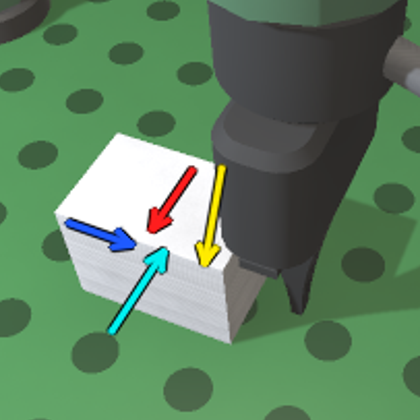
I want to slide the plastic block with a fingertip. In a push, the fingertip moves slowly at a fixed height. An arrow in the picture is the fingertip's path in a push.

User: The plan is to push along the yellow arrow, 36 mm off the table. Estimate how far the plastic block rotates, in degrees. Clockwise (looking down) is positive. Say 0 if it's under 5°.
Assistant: 40
